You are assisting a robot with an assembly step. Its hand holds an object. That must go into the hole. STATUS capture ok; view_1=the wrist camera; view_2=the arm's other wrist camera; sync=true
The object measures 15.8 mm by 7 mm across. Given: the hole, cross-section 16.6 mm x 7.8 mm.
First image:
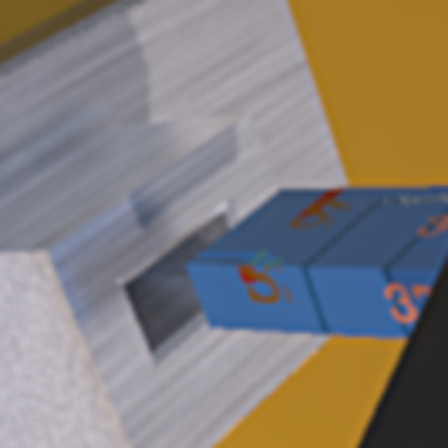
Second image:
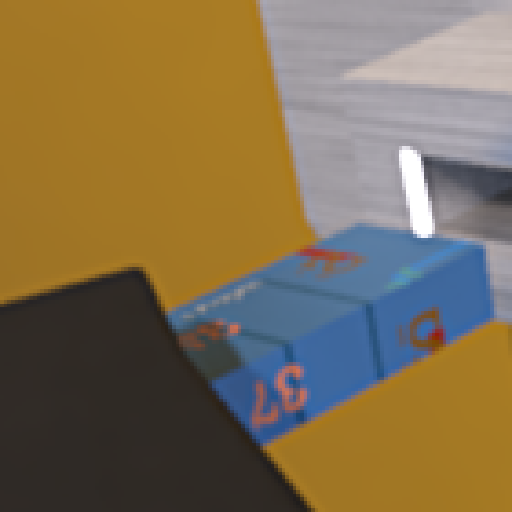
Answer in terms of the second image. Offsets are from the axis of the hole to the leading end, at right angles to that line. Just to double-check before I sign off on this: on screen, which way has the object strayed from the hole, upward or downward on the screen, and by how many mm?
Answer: Downward, 2.4 mm

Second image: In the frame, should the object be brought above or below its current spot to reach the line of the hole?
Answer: Above

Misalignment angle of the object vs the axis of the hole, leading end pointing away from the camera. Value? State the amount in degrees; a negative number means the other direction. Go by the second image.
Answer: 1

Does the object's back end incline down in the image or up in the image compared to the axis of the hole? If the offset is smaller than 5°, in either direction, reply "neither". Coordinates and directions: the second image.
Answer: neither
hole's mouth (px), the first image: (194, 279)
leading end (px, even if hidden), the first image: (243, 256)
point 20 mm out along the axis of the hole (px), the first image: (343, 276)
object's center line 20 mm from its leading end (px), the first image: (407, 259)
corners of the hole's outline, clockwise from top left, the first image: (129, 285), (229, 209), (253, 274), (157, 353)
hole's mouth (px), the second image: (481, 207)
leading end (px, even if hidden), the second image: (428, 267)
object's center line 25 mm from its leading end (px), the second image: (220, 372)
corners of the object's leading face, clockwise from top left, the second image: (365, 226), (484, 246), (494, 311), (375, 287)
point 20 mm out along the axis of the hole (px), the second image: (330, 290)
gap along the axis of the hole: 8.4 mm
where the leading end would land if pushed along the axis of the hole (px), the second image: (487, 233)
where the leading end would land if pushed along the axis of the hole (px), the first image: (183, 258)
